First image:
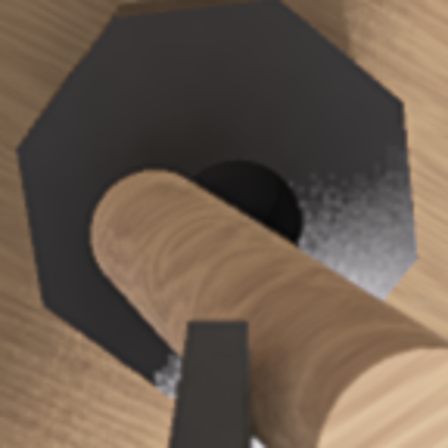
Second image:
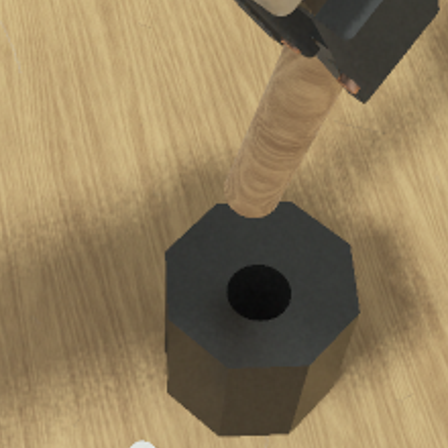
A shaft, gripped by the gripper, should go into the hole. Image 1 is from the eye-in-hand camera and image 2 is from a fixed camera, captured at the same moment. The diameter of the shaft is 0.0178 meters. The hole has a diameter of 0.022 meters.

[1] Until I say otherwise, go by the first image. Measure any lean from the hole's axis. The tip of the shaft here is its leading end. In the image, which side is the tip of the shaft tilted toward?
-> Left
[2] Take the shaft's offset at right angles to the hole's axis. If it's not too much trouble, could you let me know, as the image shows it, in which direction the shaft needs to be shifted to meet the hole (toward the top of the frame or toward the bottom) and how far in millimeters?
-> Toward the bottom of the frame, 6 mm
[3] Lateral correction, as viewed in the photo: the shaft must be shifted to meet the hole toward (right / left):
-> Right
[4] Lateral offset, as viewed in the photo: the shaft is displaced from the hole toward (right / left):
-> Left
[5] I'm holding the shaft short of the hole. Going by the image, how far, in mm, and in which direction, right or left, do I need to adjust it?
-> 14 mm, right
